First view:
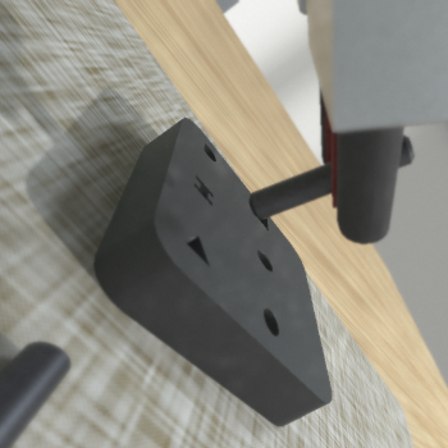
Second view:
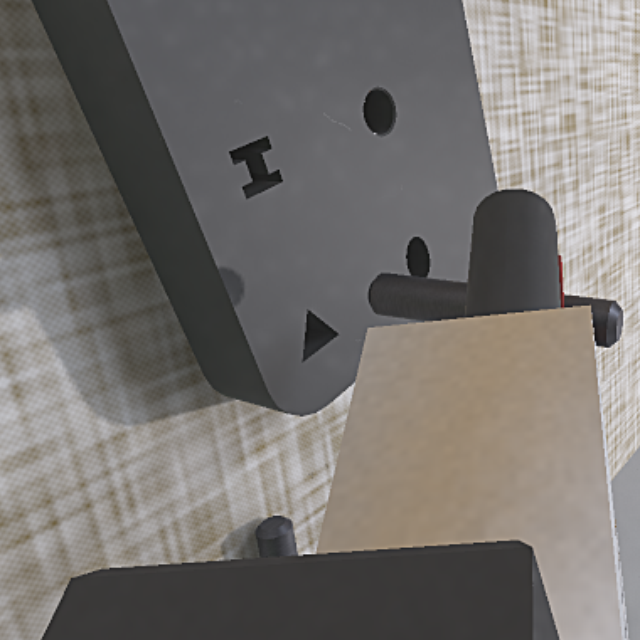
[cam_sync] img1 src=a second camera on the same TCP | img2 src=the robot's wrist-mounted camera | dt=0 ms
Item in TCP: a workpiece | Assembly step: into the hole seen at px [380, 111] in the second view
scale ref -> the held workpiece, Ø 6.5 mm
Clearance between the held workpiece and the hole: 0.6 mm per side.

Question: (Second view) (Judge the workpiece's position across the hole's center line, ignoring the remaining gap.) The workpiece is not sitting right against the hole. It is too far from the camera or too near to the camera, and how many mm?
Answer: Too near to the camera, by 15 mm.
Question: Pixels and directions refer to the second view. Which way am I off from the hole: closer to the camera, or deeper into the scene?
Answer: Closer to the camera.
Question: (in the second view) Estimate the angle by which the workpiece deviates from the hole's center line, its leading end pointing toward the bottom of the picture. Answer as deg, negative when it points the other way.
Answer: -1
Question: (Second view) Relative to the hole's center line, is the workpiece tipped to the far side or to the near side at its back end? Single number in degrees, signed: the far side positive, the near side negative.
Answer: 11
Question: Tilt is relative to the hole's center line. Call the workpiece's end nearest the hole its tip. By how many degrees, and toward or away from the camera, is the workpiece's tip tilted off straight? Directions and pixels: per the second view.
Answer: 11 degrees, toward the camera.
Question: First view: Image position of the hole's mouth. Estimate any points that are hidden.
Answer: [265, 260]
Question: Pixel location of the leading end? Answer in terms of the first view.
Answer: [253, 207]
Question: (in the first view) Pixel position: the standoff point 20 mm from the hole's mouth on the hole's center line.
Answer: [319, 227]
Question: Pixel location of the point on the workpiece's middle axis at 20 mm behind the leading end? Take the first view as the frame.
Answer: [334, 176]
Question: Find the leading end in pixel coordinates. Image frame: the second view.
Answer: [375, 293]
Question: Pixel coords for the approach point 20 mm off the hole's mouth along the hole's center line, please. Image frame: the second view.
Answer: [475, 109]
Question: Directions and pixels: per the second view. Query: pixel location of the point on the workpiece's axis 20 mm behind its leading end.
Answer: [498, 309]
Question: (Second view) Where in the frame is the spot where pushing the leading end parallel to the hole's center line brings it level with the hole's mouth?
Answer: [313, 284]
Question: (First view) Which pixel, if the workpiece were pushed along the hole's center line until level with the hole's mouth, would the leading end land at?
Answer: [207, 237]
